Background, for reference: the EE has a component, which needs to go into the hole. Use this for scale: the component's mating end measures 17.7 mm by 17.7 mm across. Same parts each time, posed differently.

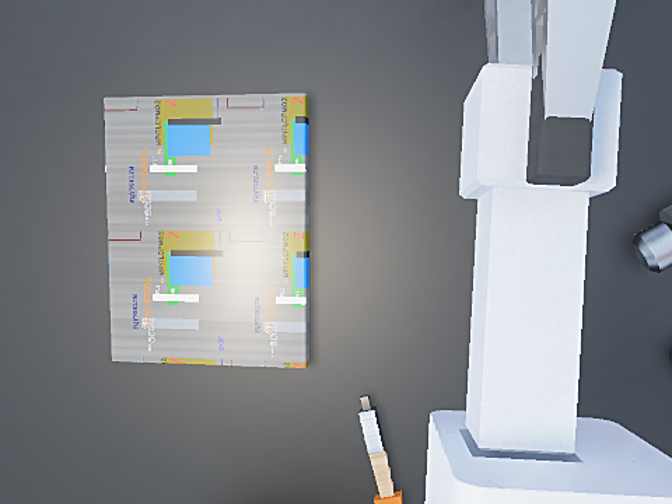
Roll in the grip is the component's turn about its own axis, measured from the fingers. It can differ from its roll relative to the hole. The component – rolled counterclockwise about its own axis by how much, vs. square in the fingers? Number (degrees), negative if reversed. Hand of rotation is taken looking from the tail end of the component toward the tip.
0
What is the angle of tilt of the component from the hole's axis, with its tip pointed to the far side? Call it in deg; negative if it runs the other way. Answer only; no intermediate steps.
0
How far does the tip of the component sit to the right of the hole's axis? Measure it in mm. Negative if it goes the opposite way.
-0.1
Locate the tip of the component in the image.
(516, 440)
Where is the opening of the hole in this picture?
(516, 444)

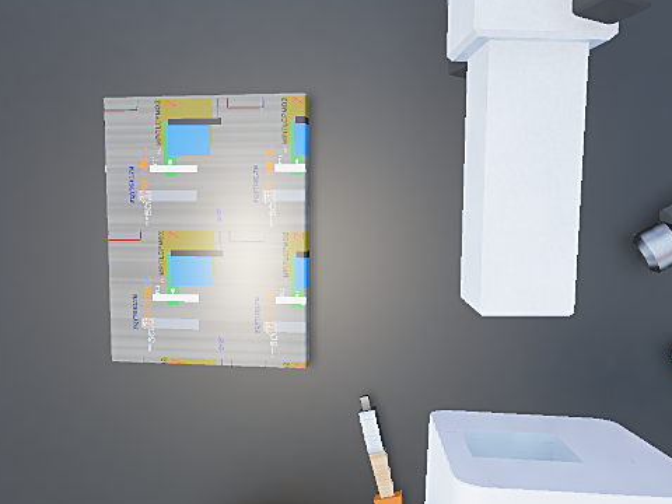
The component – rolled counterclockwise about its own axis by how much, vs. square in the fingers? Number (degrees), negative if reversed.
-21
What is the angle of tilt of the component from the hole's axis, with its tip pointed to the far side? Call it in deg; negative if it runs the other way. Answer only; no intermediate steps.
8
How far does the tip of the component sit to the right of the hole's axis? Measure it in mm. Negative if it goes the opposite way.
-2.0
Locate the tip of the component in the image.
(513, 307)
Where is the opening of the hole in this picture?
(516, 444)

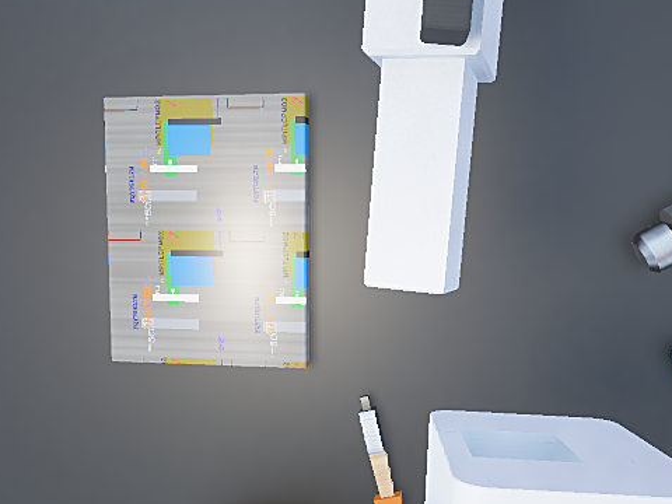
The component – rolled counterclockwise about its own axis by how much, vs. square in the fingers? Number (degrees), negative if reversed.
-17
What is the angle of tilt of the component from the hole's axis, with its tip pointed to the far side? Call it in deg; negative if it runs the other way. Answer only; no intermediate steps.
3
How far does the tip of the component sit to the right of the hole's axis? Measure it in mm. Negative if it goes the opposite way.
-23.2
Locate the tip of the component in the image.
(412, 288)
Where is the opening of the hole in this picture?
(516, 444)

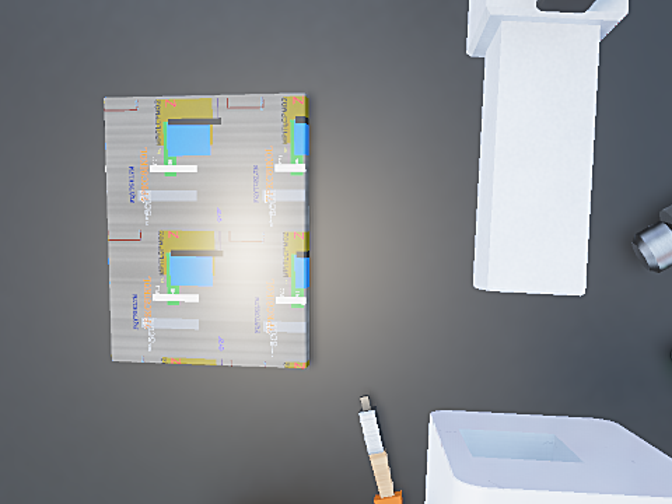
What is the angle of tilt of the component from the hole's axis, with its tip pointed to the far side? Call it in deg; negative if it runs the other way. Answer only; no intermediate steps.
0
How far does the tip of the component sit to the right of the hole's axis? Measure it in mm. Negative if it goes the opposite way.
0.0
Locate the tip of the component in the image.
(524, 291)
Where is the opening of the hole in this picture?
(516, 444)

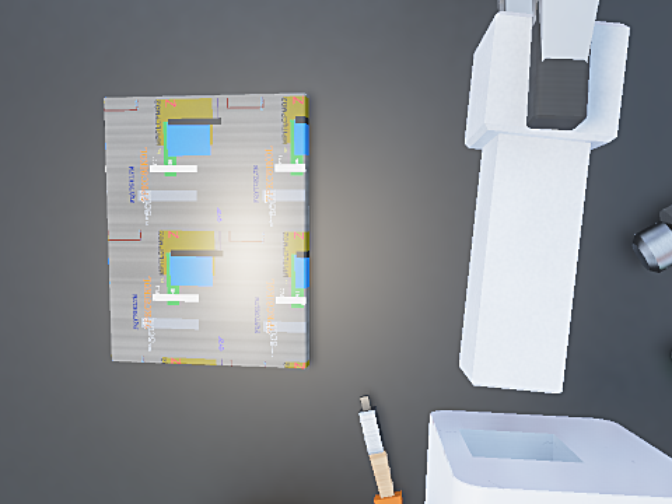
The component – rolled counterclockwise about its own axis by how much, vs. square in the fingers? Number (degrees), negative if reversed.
4
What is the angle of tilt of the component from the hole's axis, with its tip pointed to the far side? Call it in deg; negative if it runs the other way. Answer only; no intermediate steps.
1
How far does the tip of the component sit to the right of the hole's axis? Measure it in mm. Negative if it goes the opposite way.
-2.6
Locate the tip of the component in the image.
(506, 380)
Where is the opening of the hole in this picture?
(516, 444)

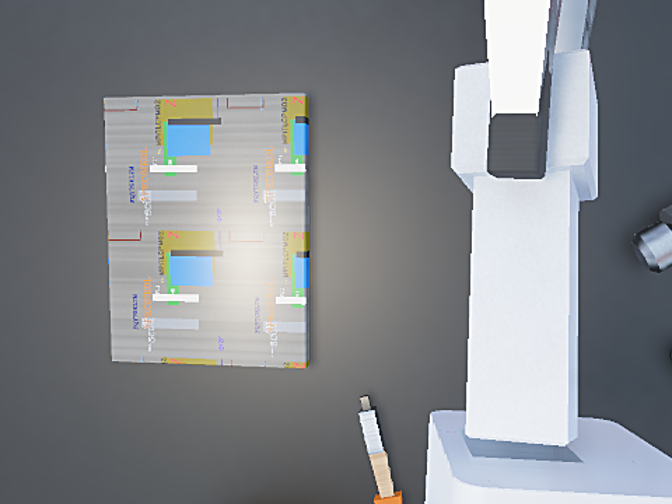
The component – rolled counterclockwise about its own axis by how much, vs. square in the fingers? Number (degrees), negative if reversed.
0
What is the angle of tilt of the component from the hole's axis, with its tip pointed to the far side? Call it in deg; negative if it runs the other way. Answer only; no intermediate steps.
-10
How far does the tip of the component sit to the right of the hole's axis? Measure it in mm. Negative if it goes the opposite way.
1.2
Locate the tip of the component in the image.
(523, 438)
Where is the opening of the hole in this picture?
(516, 444)

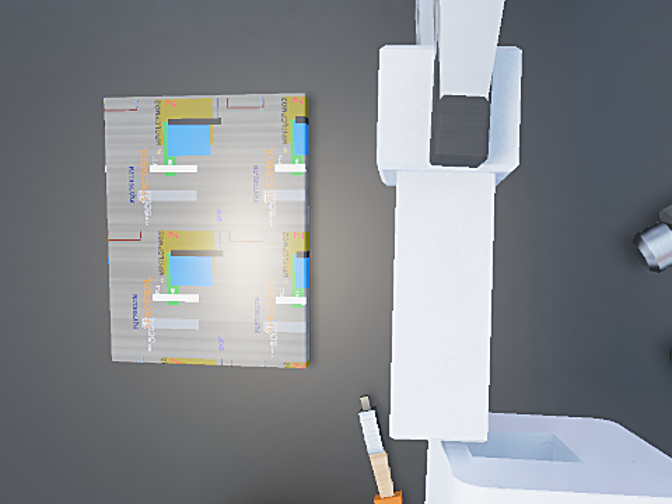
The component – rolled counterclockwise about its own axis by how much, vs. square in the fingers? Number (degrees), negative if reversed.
-3
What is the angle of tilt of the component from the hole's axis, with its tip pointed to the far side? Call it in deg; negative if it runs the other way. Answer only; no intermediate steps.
0
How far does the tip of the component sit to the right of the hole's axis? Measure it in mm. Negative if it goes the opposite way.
-15.6
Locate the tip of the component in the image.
(436, 429)
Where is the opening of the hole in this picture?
(516, 444)

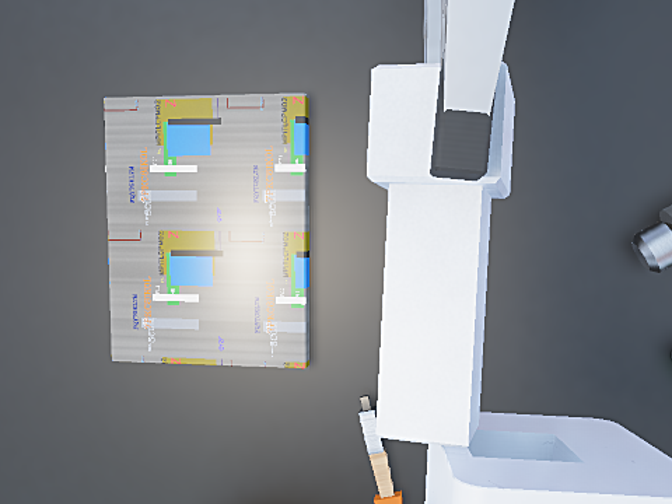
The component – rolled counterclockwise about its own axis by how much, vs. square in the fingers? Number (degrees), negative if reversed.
-15
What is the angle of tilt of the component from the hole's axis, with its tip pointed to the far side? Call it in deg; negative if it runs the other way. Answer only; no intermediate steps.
0
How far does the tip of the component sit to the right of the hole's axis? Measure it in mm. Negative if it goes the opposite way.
-17.1
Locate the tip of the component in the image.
(429, 432)
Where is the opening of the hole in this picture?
(516, 444)
